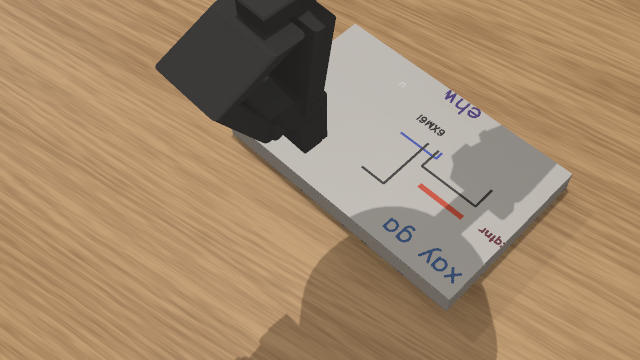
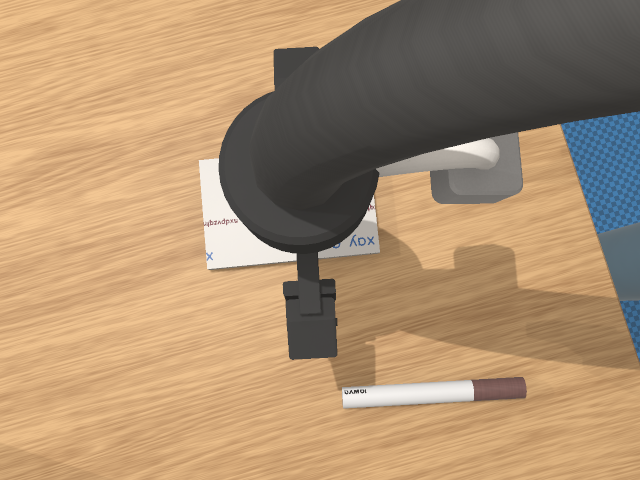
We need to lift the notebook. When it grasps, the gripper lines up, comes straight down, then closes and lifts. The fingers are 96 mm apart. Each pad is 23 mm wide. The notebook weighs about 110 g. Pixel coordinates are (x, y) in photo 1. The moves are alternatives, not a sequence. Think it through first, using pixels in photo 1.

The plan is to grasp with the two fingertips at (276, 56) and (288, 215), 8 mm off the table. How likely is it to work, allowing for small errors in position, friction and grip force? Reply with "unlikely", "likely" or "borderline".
Way in: clear.
The fingers overlap it by 4 mm from their tips.
They meet a corner or a slope.
That's too steep for friction to hold.
Answer: unlikely

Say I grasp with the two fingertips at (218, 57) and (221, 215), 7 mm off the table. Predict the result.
Way in: clear.
The fingers overlap it by 5 mm from their tips.
They meet a corner or a slope.
That's too steep for friction to hold.
Answer: It slips out as the fingers close.
